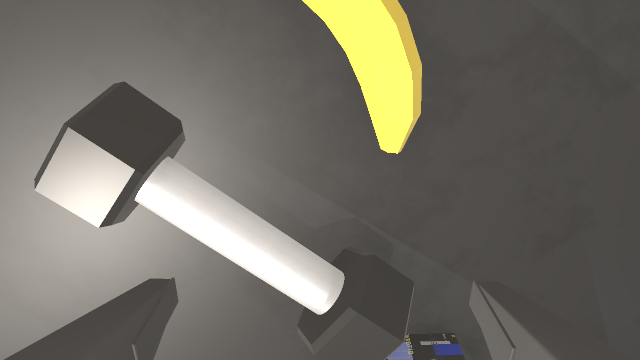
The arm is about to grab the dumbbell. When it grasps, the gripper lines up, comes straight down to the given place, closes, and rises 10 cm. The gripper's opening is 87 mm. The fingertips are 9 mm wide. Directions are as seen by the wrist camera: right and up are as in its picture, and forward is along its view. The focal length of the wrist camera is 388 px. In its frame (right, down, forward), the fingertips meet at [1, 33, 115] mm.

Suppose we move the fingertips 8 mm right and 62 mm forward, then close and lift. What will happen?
A finger hits the dumbbell on the way in.
